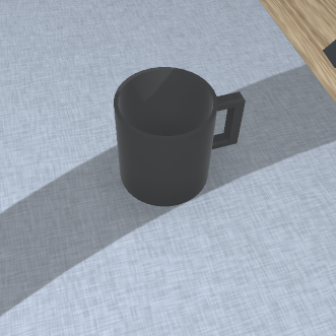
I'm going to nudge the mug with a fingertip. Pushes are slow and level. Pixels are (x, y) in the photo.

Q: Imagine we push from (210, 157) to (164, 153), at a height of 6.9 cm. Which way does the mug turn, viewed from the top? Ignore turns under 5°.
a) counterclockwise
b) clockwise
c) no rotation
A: b
